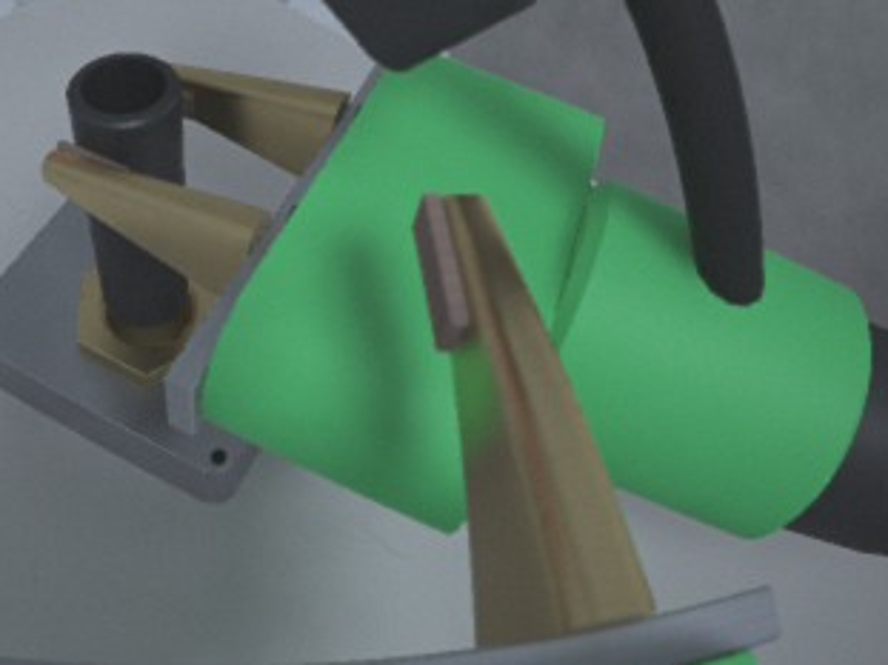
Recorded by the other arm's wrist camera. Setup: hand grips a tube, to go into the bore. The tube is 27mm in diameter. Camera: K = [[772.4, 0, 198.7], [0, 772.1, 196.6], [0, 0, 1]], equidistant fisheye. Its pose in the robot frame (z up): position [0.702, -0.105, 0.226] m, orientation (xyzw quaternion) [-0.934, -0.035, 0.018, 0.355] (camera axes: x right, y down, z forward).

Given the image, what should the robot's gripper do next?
It's lined up and straight, so slide it straight in.
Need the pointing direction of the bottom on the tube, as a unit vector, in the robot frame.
[0.00, 0.00, -1.00]
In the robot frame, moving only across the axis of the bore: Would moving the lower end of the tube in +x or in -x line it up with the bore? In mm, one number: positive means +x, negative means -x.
0.4
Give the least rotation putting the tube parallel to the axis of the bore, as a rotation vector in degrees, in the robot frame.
[0, 0, 0]
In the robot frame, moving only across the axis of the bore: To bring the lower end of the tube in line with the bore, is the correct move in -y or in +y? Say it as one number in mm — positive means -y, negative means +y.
-0.2
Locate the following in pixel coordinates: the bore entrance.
[148, 305]
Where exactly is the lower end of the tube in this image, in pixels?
[145, 290]
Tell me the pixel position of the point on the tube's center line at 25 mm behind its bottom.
[139, 240]
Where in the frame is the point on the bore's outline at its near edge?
[152, 342]
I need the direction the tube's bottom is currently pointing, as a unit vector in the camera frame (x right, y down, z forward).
[0.01, 0.66, 0.75]
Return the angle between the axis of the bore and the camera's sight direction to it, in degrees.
34
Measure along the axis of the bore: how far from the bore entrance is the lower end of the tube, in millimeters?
8.3 mm
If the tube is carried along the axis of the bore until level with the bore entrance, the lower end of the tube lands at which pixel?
[147, 305]
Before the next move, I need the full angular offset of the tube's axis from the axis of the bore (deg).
0
